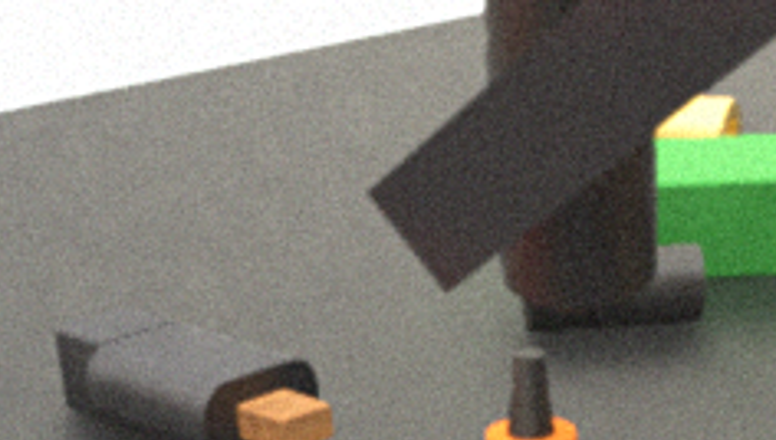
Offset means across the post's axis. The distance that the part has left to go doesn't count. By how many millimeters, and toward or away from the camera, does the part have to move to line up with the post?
4.5 mm away from the camera.

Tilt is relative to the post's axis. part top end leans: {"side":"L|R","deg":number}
{"side":"L","deg":2}

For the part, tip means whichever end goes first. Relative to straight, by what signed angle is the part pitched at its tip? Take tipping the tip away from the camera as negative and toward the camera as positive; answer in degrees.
-14°

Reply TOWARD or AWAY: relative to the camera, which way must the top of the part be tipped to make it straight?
AWAY

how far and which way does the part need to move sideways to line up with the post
4.7 mm left

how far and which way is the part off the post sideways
4.7 mm right

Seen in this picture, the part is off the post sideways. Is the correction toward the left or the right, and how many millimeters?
Toward the left, 4.7 mm
